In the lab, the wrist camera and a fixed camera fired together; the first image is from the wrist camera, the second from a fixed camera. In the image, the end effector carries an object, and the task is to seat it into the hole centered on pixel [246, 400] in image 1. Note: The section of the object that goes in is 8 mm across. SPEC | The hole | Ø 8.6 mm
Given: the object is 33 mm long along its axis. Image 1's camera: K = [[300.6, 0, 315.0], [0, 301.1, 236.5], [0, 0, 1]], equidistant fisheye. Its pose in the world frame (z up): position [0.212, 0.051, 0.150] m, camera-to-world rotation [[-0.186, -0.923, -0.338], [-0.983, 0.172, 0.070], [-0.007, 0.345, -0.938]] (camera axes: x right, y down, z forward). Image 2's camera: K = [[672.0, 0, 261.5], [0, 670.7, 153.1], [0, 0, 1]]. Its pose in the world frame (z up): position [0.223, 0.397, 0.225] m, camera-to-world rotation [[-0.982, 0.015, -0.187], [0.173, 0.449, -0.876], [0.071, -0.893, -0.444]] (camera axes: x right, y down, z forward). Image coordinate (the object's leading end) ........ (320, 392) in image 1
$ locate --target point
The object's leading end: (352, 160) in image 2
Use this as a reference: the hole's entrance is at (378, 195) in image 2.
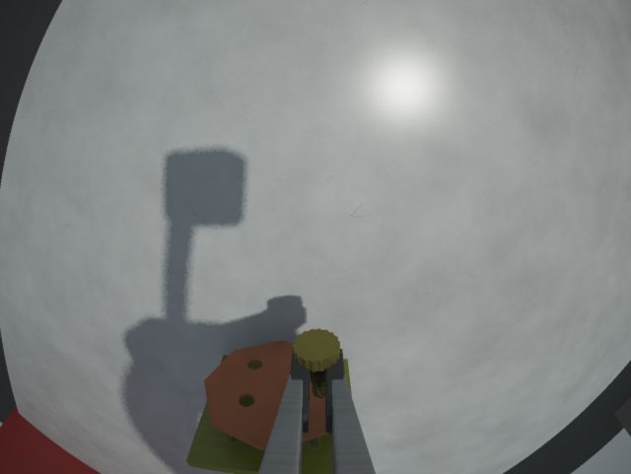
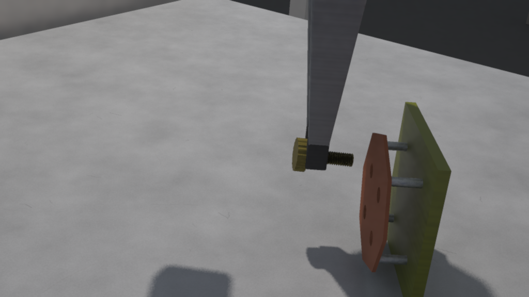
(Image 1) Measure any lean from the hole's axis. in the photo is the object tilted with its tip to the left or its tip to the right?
right
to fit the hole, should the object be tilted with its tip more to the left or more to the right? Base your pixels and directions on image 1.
left
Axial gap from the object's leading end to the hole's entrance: 0.99 cm
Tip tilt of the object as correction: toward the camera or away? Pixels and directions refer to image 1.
As correction, the tip should be tilted 4° toward the camera.
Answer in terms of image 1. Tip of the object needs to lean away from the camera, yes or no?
No
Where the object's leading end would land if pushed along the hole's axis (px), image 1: (320, 404)
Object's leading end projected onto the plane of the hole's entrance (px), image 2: (369, 161)
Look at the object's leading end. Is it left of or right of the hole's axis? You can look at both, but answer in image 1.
Right
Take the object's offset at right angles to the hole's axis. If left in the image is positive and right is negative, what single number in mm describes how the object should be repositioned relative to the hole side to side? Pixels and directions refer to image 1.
+36.5 mm
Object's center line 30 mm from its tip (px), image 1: (316, 349)
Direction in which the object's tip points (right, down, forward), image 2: [0.99, 0.11, 0.11]
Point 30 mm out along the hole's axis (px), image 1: (237, 358)
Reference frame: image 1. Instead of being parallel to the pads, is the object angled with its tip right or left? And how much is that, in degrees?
Right, 4°
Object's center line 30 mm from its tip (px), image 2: (300, 154)
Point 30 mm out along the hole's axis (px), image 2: (321, 191)
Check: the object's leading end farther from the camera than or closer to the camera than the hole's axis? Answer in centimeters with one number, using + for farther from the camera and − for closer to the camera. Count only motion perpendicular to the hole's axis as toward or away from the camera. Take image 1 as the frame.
-0.73
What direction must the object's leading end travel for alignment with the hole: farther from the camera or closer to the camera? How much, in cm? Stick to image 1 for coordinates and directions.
Farther, 0.73 cm
